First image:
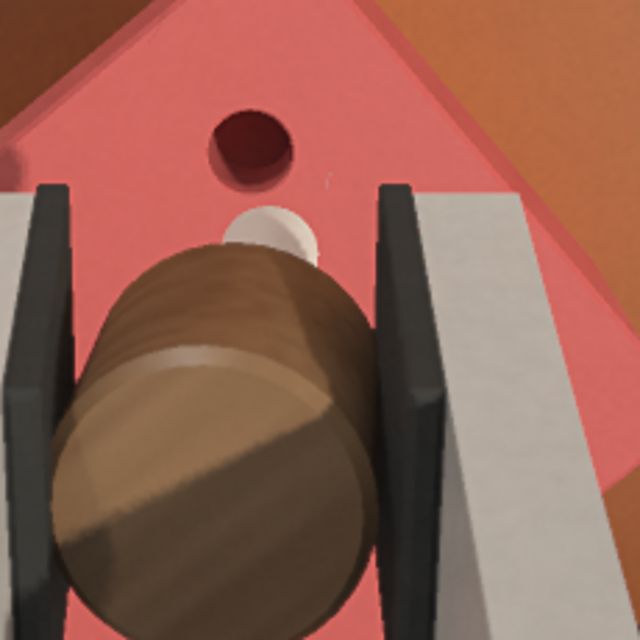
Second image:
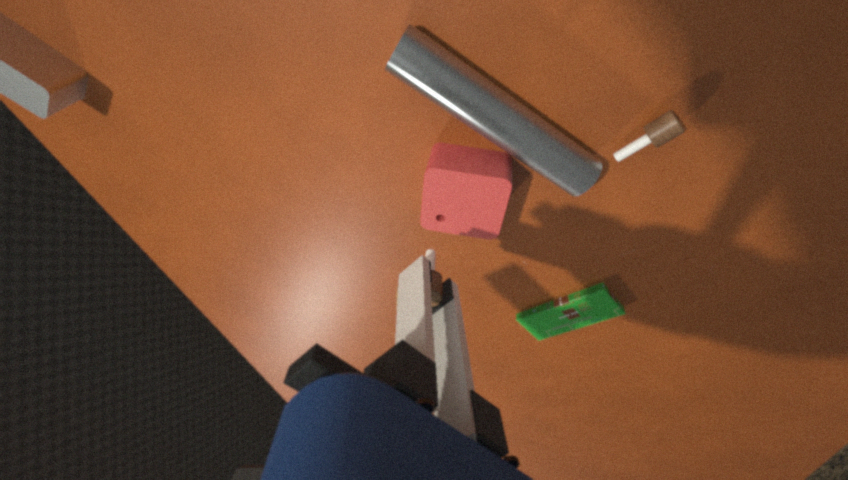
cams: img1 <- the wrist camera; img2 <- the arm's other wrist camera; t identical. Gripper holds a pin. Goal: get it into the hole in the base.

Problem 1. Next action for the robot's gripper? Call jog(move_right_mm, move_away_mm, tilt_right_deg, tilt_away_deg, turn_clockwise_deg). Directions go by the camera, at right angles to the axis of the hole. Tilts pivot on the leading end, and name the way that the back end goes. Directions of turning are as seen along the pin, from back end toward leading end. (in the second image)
jog(1.3, 0.9, -6, 2, 0)
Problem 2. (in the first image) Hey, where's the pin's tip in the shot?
[269, 252]
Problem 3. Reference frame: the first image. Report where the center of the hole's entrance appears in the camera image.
[249, 152]
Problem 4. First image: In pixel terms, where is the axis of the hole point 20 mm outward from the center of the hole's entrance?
[240, 222]
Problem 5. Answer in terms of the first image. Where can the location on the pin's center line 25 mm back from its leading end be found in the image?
[215, 473]
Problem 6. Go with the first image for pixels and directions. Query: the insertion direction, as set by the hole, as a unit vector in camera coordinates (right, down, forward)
[0.04, -0.10, 0.99]
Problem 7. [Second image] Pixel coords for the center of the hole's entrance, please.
[440, 218]
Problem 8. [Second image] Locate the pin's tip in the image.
[430, 252]
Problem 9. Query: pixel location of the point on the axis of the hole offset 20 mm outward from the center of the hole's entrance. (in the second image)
[435, 244]
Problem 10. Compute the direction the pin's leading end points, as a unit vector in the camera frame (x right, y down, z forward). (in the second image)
[0.05, -0.67, 0.74]
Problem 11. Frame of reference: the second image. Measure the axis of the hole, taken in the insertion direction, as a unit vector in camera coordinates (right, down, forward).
[0.16, -0.68, 0.72]
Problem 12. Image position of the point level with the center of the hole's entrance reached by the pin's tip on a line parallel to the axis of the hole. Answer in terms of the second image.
[438, 216]
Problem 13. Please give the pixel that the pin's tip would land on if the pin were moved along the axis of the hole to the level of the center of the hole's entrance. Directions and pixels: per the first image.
[276, 151]
